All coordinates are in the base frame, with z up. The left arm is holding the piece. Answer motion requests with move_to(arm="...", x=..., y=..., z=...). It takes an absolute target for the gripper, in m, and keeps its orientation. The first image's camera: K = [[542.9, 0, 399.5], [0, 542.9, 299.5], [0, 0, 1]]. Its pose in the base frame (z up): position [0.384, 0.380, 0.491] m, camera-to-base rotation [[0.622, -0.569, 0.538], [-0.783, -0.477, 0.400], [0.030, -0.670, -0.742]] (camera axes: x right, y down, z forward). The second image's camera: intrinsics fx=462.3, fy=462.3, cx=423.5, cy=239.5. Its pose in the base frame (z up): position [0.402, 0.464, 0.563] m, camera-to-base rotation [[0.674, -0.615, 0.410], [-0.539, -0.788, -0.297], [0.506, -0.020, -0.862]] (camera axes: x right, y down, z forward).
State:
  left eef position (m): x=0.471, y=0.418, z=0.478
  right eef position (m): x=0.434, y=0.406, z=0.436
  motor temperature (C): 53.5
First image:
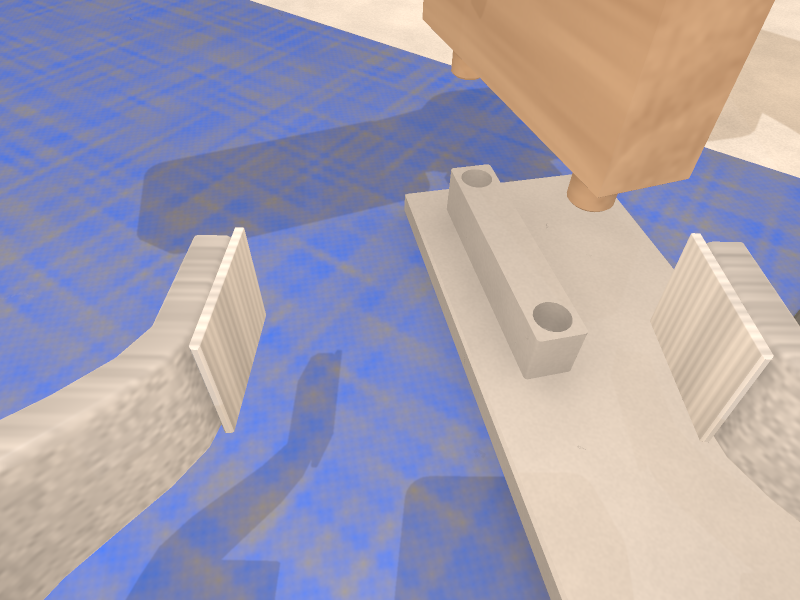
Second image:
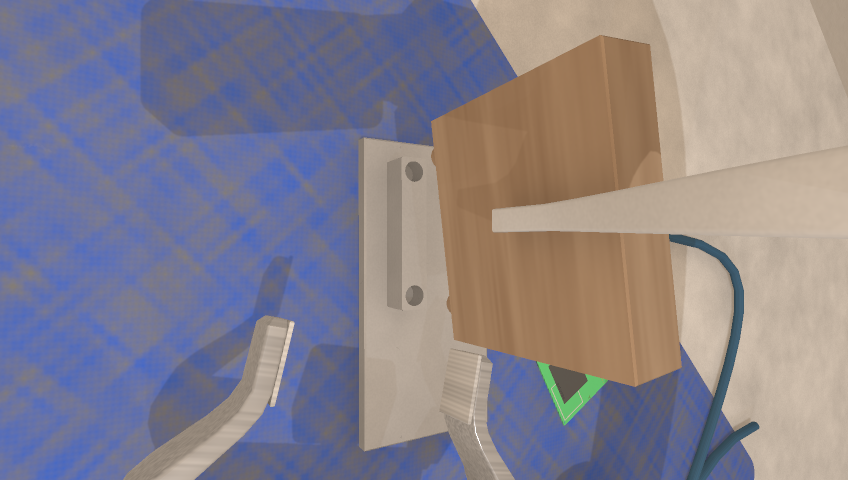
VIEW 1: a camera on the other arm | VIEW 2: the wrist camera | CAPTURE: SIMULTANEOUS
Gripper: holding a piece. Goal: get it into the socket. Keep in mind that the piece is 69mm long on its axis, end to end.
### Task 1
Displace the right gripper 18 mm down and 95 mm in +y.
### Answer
move_to(arm="right", x=0.434, y=0.501, z=0.418)
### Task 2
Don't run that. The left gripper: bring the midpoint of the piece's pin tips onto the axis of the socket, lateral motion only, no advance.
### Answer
move_to(arm="left", x=0.474, y=0.416, z=0.478)
